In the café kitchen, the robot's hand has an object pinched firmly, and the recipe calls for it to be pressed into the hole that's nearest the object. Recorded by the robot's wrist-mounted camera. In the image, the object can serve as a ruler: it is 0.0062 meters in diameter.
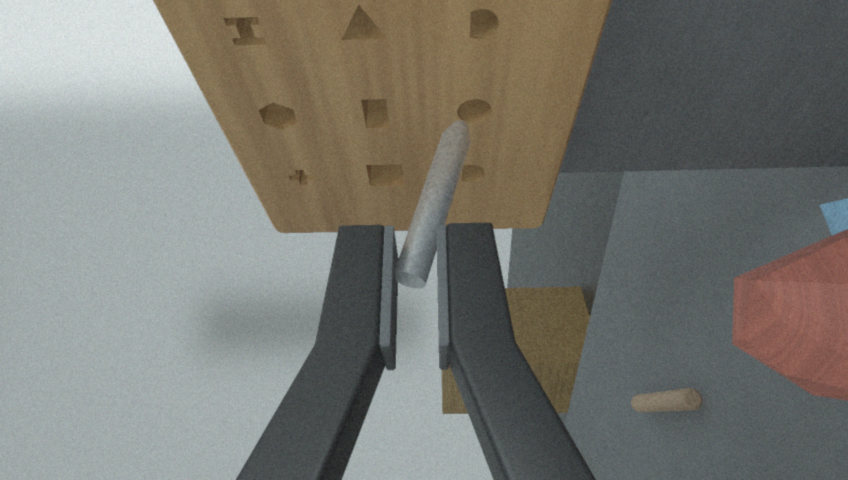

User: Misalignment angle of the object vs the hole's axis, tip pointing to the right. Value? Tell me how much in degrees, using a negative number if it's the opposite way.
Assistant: 16
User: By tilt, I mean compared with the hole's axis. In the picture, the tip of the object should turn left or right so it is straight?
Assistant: left
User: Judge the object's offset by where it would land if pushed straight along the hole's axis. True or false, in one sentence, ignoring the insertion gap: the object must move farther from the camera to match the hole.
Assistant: True, it must move farther from the camera.
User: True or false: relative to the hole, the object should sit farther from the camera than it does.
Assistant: True
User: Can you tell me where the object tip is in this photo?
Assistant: (460, 126)
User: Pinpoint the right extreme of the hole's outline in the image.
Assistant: (491, 110)
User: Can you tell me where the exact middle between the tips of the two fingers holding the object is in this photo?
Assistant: (416, 241)
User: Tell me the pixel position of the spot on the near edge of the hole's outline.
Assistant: (473, 99)
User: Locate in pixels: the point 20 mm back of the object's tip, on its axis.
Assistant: (434, 203)
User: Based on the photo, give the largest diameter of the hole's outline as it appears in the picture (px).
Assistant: 35 px
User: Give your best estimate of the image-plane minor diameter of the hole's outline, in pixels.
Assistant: 24 px
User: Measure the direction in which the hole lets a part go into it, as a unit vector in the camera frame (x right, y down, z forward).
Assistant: [0.00, -0.87, 0.49]
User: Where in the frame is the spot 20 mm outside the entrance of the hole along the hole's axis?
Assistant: (479, 187)
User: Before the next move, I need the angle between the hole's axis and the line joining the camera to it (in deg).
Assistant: 47°
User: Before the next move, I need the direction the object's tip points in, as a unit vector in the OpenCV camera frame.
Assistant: [0.28, -0.84, 0.46]
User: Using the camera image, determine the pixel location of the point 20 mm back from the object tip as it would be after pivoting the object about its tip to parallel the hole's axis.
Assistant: (464, 206)
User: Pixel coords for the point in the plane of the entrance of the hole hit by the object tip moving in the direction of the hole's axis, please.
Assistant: (459, 108)
